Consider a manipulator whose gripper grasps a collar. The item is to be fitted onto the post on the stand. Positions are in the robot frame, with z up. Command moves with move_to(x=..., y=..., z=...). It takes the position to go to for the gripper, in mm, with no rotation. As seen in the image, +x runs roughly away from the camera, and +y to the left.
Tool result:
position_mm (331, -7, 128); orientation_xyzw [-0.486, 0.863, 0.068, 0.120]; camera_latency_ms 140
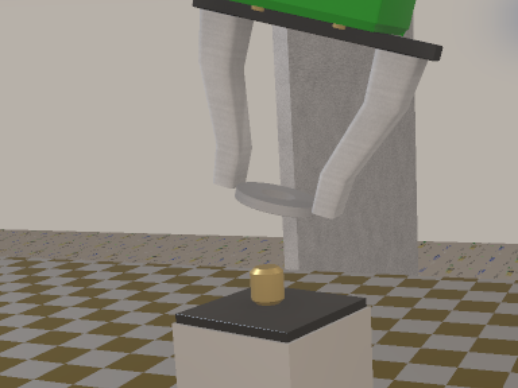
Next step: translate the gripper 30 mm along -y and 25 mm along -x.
move_to(x=306, y=-37, z=128)
